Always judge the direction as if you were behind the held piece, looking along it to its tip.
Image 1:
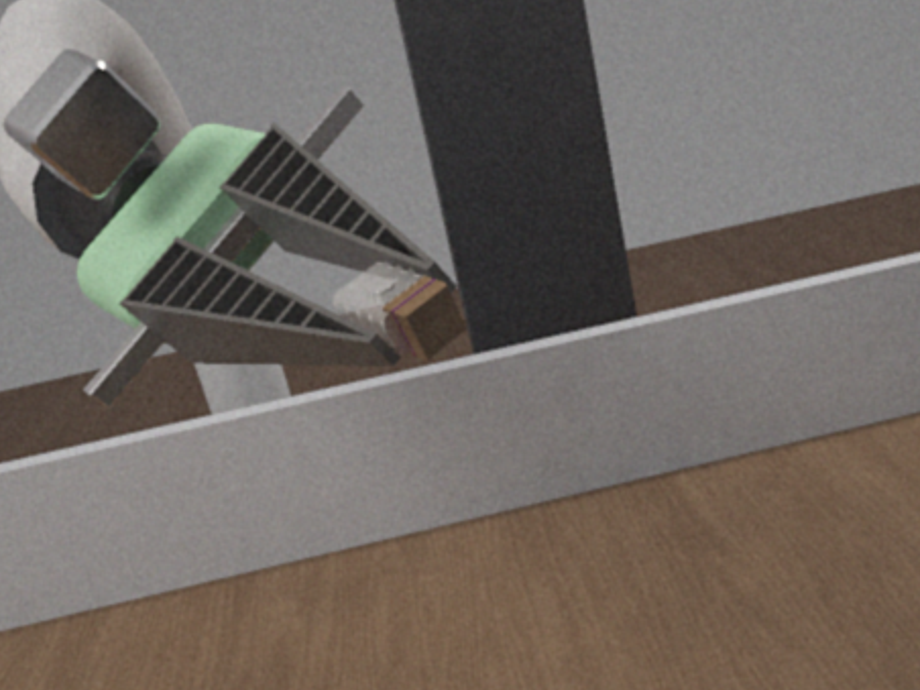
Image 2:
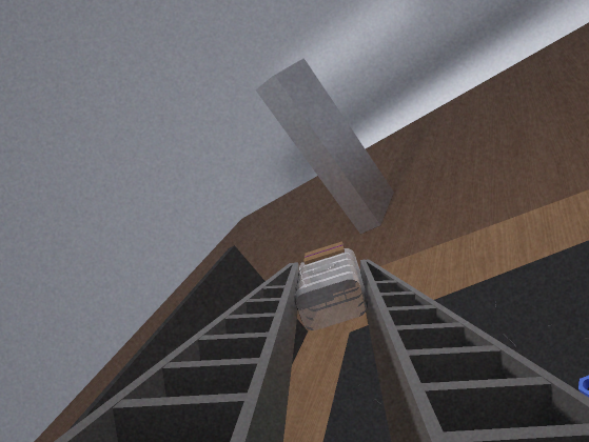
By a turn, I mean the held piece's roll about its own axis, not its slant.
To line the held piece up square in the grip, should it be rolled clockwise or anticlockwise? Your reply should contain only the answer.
clockwise
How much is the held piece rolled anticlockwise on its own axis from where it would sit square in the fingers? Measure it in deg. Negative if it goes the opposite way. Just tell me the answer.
16
